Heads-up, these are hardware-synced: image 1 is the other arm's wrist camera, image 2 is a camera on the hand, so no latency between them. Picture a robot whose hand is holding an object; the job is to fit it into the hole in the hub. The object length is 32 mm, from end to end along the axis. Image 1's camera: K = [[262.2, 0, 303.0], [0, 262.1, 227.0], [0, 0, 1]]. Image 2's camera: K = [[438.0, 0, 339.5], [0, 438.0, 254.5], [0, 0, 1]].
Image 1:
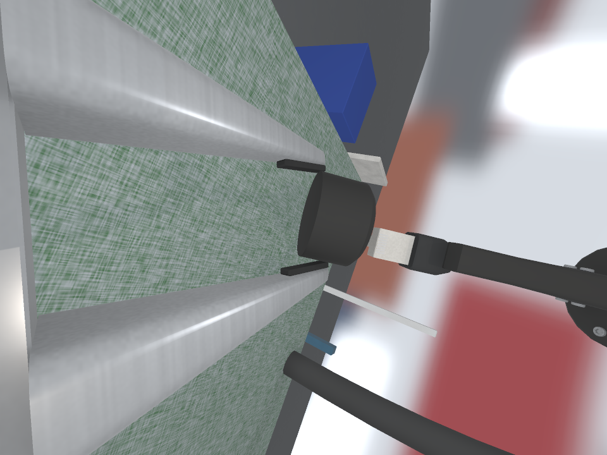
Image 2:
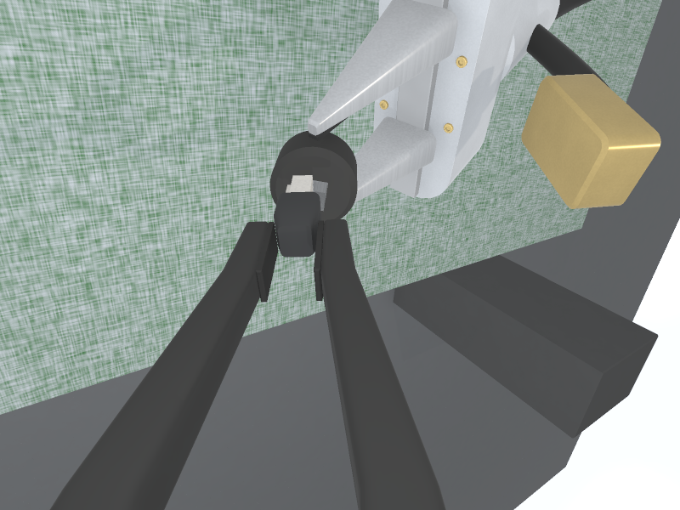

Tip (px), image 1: (373, 241)
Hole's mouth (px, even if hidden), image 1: (360, 222)
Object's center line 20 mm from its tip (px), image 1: (418, 252)
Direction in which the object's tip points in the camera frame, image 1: [-0.97, -0.22, -0.13]
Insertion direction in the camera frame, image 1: [-0.96, -0.23, -0.15]
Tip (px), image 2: (304, 190)
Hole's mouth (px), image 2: (316, 195)
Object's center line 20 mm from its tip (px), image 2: (299, 219)
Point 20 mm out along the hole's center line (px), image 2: (312, 223)
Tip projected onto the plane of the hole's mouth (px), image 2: (306, 180)
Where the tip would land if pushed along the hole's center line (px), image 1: (354, 237)

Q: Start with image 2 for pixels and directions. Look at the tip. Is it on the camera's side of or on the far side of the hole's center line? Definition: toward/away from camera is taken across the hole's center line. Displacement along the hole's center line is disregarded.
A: Camera's side

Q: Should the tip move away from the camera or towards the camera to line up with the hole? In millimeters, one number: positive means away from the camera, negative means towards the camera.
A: 5.2

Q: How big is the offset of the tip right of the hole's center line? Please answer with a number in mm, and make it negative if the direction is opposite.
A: -4.7

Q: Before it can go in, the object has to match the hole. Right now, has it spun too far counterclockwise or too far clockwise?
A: counterclockwise
